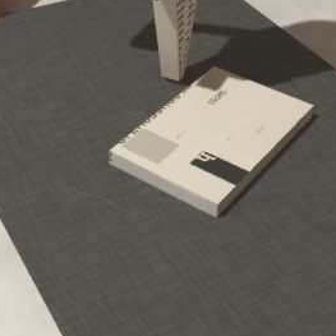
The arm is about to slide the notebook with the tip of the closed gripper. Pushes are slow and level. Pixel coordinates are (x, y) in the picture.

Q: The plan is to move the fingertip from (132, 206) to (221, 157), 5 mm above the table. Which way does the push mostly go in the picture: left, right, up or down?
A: right

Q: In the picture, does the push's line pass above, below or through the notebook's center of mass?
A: Below it

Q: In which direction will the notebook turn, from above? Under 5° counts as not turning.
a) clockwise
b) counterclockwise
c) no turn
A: b
